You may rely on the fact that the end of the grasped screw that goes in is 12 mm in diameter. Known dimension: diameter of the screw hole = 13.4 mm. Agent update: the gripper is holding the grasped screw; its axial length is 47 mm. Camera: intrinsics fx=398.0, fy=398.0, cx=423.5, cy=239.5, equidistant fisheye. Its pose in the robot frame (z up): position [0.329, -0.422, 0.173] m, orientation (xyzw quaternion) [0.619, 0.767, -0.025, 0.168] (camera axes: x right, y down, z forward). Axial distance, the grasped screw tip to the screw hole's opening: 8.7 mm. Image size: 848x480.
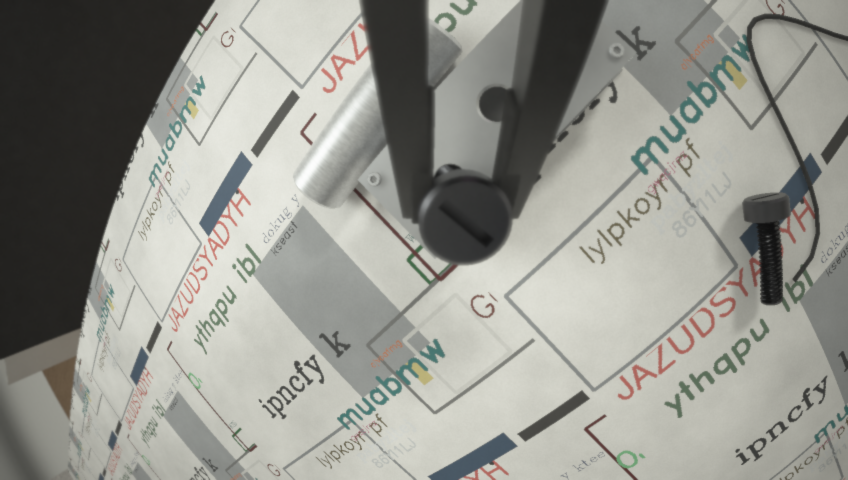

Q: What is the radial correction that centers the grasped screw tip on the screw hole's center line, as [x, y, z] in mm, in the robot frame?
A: [-30.2, 9.9, 0.0]
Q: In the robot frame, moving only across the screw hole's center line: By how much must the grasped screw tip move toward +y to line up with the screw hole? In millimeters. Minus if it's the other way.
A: +9.9
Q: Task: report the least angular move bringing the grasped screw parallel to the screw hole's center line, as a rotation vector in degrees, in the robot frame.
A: [20, -8, 0]
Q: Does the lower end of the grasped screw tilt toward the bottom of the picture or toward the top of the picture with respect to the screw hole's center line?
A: Up
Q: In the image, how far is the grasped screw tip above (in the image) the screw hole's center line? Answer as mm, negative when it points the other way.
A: -27.8
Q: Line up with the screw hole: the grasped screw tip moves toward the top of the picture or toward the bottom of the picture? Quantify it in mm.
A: 27.8 mm up
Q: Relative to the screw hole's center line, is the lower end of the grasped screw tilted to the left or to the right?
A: Left
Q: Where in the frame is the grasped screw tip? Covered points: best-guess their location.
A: (449, 179)
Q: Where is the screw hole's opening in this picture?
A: (496, 103)
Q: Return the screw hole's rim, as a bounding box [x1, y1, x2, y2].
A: [478, 85, 514, 121]
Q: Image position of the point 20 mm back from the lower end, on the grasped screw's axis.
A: (455, 194)
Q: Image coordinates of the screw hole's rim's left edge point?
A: (478, 103)
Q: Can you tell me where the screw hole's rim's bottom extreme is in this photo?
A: (496, 121)
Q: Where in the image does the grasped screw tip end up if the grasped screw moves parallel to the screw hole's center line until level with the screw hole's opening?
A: (455, 179)
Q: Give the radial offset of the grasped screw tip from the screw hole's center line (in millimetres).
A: 31.8
